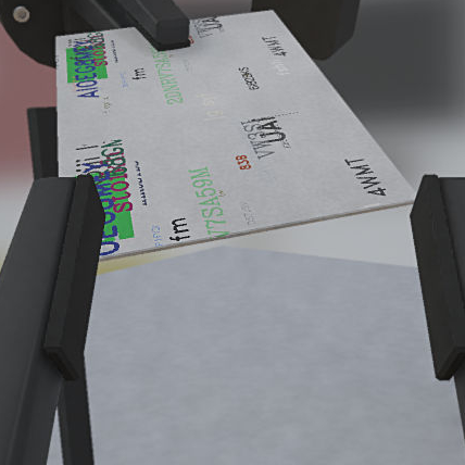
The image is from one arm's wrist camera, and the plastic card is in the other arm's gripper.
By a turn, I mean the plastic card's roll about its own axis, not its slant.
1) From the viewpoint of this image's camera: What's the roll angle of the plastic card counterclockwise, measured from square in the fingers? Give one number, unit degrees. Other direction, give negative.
7

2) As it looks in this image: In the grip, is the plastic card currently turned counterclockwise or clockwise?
Counterclockwise

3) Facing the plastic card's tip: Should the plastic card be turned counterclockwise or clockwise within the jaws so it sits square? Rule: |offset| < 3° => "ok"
Clockwise

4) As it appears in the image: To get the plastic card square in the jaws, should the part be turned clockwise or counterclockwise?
Clockwise
